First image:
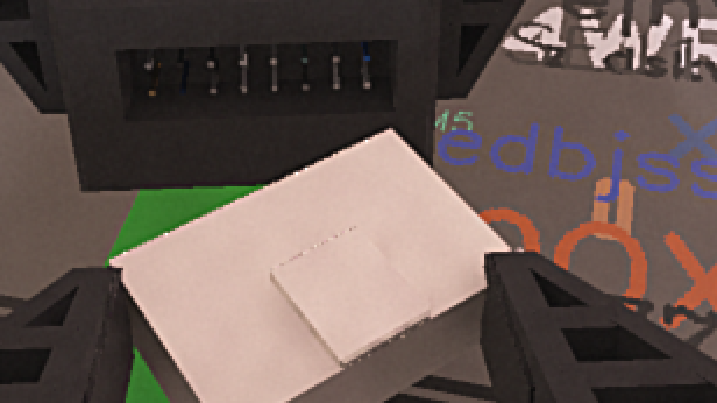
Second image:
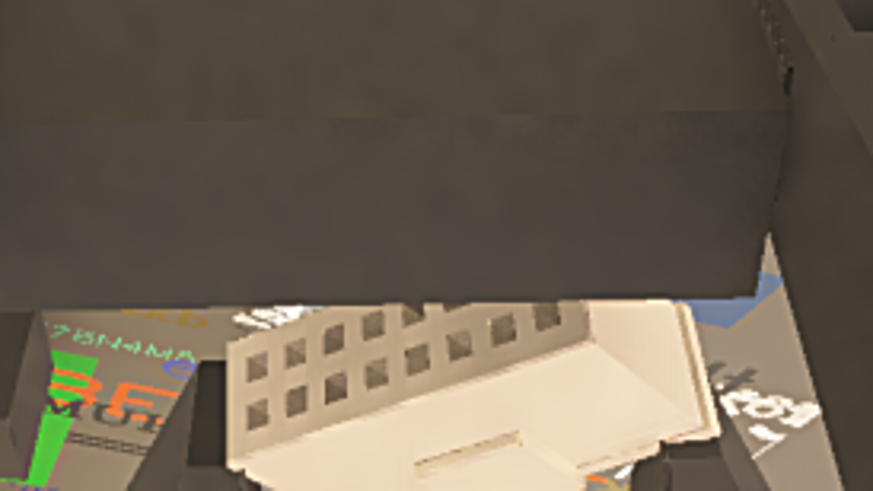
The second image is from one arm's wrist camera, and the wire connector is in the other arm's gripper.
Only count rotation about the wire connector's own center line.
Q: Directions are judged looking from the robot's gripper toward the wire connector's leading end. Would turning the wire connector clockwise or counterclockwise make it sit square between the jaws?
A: Counterclockwise
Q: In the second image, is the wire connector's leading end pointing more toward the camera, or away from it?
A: Toward
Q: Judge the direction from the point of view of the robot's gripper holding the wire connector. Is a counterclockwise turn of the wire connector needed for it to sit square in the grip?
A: Yes
